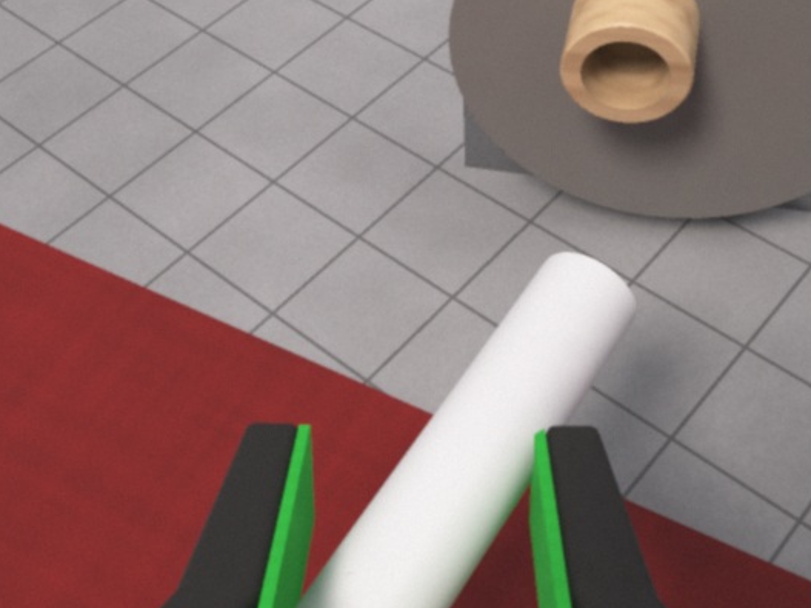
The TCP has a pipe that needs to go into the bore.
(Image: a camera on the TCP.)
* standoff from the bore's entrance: 41.2 mm
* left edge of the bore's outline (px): (580, 69)
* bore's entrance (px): (625, 76)
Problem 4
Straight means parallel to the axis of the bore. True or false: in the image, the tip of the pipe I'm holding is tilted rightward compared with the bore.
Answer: True
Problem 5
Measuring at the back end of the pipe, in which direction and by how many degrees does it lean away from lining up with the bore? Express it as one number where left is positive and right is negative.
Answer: +19.7°
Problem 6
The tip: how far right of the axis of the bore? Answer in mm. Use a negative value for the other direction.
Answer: 0.1
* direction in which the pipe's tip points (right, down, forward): [0.54, -0.65, 0.53]
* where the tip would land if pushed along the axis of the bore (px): (626, 69)
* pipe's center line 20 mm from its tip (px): (507, 411)
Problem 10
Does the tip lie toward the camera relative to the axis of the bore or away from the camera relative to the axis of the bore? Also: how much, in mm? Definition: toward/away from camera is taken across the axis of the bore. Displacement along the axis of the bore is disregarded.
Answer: 1.3 mm toward
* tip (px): (588, 291)
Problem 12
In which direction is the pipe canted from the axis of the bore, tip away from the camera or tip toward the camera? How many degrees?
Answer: 0.7° toward
